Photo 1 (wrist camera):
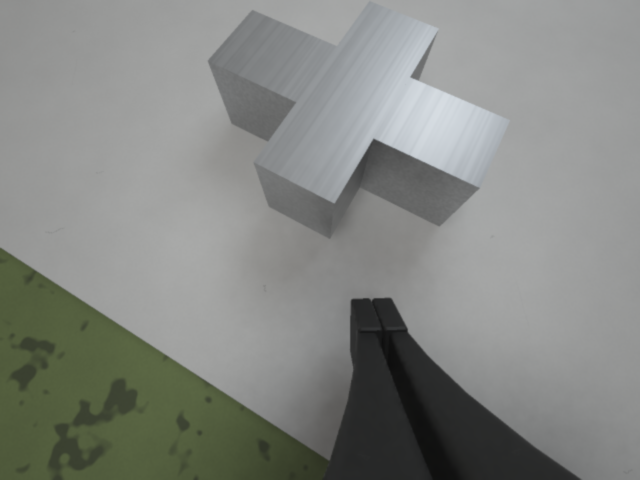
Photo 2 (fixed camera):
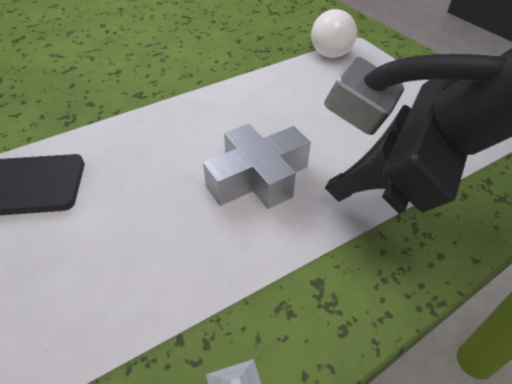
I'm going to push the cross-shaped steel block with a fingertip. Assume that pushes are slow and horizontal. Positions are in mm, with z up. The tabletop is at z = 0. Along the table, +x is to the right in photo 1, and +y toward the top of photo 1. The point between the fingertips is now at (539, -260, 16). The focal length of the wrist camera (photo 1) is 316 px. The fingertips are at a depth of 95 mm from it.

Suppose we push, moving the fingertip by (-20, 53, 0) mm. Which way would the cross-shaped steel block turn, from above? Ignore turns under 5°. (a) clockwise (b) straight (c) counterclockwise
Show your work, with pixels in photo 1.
The push goes from (370, 324) to (305, 169).
In photo 1, it goes mostly up.
The center of mass is at (349, 122).
The push's line passes left of the center of mass.
Pushing up, left of the center of mass, turns it clockwise.
Answer: a

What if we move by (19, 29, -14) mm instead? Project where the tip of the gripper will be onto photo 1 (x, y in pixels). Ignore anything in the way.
(411, 247)

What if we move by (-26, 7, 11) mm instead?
(280, 296)

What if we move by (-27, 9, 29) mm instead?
(265, 276)
